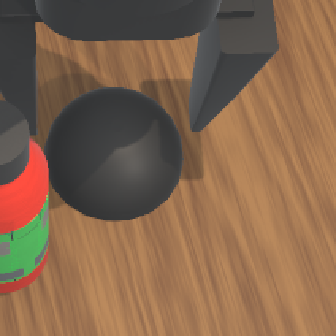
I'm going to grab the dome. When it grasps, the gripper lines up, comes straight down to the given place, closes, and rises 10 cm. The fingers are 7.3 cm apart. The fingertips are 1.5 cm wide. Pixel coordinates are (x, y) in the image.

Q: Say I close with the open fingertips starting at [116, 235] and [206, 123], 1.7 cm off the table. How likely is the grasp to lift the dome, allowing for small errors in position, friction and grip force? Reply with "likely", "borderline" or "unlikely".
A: unlikely
